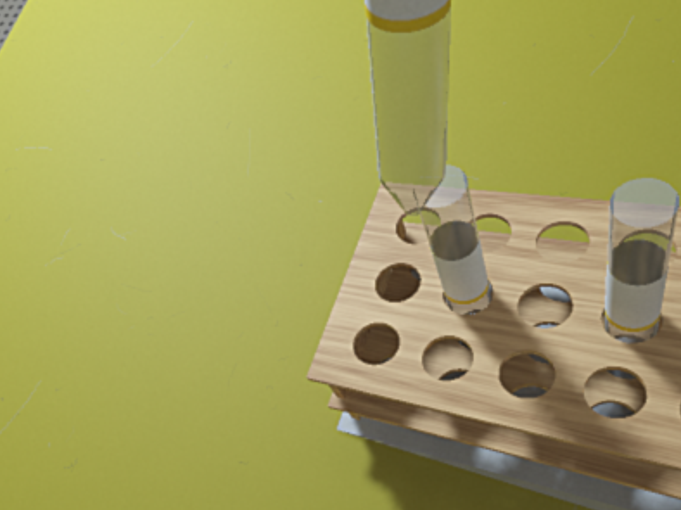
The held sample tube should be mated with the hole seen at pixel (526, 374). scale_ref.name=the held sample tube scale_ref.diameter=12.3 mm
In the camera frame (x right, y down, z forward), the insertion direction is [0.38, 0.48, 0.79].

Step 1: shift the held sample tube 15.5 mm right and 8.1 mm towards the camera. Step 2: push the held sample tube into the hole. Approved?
Not yet. Tilt the held sample tube's tail end 10 degrees left and 3 degrees towards the camera, pivoting on its leading end. Then make that move, and push it straight in.
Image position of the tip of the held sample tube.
(412,210)
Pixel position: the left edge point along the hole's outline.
(498,379)
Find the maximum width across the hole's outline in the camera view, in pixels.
57 px
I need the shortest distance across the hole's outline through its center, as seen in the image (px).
49 px
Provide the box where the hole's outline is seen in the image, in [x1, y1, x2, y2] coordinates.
[498, 350, 555, 398]
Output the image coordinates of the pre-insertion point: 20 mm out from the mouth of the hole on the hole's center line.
(521,340)
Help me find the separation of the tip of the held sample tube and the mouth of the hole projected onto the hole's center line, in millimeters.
69.3 mm
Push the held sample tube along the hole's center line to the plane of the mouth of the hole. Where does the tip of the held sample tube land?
(460,358)
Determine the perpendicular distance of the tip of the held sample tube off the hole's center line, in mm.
17.5 mm
